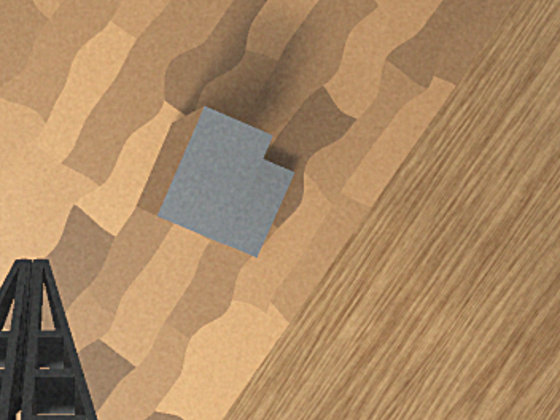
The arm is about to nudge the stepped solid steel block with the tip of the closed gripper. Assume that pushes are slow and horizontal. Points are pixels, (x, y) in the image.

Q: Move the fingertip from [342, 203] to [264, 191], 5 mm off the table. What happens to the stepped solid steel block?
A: It slides along with almost no turn.

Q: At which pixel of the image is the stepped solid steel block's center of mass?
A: [202, 179]

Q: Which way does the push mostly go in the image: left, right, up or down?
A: left
